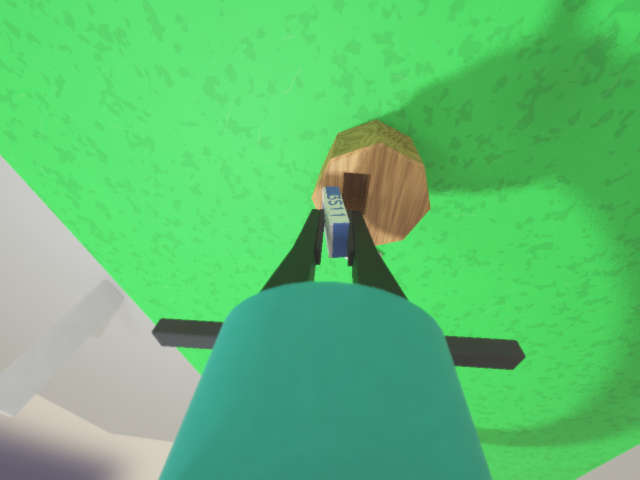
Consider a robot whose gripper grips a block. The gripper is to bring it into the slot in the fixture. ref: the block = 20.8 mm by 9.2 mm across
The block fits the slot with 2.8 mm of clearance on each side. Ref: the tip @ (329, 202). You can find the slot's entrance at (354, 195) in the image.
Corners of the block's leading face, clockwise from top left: (323, 187), (337, 186), (335, 216), (323, 216)
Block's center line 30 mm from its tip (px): (336, 230)
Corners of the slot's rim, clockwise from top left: (343, 173), (370, 175), (364, 215), (340, 213)
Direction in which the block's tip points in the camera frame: [-0.08, -0.60, 0.80]
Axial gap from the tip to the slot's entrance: 1.2 mm
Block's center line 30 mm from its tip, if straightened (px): (323, 231)
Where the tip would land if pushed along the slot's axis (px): (330, 201)

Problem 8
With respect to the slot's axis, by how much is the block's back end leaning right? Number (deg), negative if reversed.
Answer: 12.2

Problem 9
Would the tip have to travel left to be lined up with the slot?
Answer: No

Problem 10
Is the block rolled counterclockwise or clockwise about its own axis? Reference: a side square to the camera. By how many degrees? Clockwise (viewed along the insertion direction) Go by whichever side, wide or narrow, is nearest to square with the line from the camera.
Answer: Clockwise, 12.4 degrees

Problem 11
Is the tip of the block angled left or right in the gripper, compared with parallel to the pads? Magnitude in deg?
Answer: Left, 8.6 degrees

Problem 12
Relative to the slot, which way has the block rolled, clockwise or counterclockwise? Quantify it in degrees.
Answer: Counterclockwise, 1.7 degrees

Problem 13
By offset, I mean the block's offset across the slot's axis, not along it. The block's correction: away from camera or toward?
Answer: Toward the camera.

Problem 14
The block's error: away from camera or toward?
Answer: Away from the camera.
